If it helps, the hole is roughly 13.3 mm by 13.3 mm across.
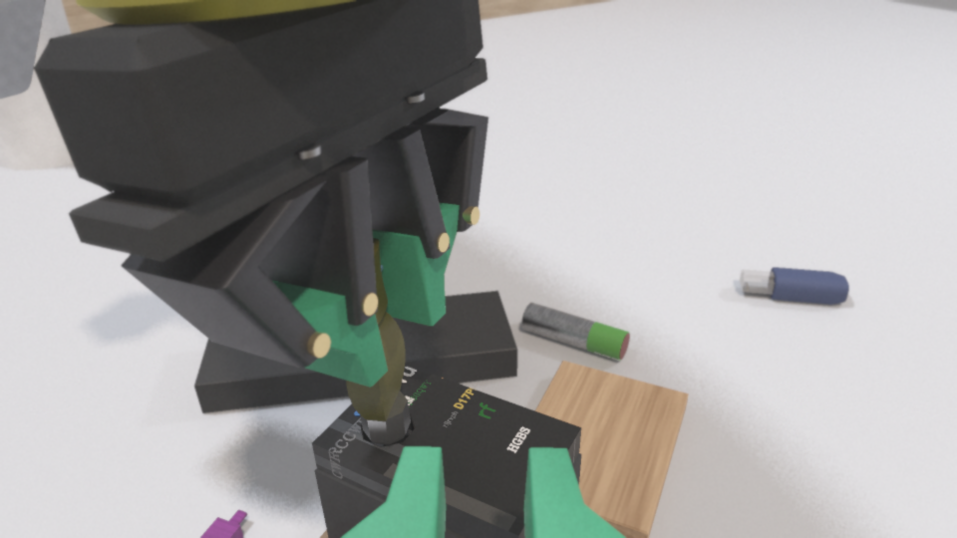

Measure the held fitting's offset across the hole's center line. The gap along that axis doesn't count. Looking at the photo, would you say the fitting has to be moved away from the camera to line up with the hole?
Yes
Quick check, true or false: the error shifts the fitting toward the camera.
True
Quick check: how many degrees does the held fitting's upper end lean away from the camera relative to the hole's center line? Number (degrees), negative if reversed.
1.6
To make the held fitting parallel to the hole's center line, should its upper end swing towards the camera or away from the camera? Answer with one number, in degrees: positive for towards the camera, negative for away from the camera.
1.6
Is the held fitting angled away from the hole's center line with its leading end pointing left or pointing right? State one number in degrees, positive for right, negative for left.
1.8
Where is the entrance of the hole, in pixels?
(387, 426)
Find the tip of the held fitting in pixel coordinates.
(387, 430)
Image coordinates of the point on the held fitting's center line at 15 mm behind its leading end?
(380, 386)
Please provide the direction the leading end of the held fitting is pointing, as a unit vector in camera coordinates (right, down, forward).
[0.06, 0.86, 0.50]
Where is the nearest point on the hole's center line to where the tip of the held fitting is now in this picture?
(387, 423)
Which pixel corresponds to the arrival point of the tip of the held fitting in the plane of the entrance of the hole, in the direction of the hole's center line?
(388, 433)
